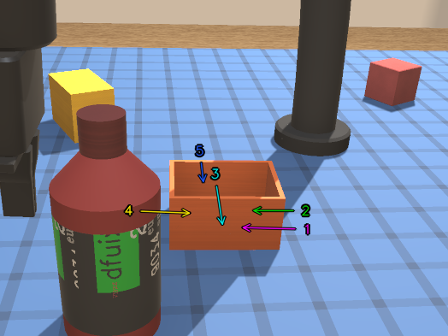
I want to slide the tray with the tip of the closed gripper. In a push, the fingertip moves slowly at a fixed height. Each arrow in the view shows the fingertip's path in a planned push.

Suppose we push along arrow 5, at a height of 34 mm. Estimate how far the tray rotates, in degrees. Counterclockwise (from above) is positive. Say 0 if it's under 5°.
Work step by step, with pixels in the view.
The push goes from (201, 162) to (203, 181).
In the view, it goes mostly down.
The center of mass is at (222, 208). Projected to the push's height, it's at (223, 193).
The push's line passes left of the center of mass.
Pushing down, left of the center of mass, turns it counterclockwise.
Answer: 7
